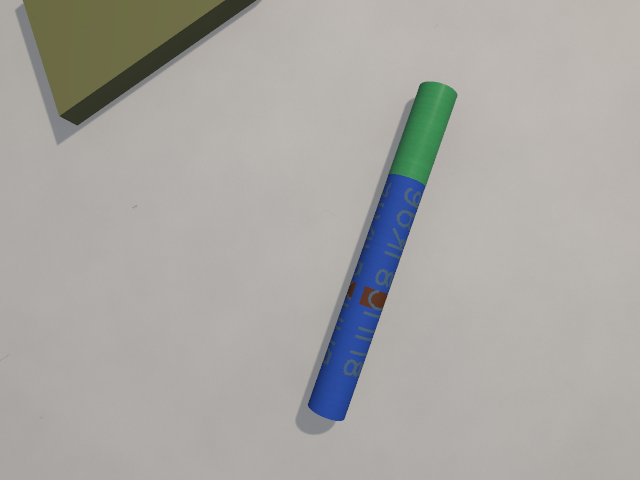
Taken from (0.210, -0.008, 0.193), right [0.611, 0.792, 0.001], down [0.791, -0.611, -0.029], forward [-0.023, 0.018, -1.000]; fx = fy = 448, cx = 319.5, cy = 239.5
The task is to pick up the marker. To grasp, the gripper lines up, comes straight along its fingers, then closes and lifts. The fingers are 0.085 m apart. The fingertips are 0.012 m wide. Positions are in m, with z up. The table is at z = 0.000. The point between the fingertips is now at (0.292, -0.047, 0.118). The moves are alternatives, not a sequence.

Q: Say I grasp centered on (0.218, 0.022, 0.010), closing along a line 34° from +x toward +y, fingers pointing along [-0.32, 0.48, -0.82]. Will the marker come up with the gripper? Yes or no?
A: Yes

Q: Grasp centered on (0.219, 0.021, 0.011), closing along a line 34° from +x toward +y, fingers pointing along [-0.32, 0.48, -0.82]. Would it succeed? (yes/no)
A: yes

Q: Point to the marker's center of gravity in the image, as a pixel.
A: (383, 248)

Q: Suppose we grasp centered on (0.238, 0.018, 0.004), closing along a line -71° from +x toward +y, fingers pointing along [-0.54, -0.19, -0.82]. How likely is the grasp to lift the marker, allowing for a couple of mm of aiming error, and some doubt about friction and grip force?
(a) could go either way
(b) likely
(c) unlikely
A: c

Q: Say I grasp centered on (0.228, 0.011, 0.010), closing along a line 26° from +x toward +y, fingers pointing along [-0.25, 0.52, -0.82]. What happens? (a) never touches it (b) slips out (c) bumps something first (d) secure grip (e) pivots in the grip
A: d

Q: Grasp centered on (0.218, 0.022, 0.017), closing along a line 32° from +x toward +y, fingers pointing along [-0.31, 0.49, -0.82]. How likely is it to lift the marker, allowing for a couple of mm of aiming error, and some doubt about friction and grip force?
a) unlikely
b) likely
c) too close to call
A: a

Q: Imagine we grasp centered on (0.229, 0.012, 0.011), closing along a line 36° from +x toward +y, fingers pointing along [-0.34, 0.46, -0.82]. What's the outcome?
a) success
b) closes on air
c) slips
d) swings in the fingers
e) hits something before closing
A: a

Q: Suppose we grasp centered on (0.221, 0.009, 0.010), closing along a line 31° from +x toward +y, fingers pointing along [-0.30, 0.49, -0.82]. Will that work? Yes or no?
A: Yes

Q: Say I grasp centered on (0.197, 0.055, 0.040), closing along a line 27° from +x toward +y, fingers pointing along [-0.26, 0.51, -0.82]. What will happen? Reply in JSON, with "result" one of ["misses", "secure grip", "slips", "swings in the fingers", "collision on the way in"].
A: {"result": "misses"}

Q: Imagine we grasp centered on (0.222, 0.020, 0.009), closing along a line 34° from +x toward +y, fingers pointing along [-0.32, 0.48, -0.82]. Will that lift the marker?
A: Yes.
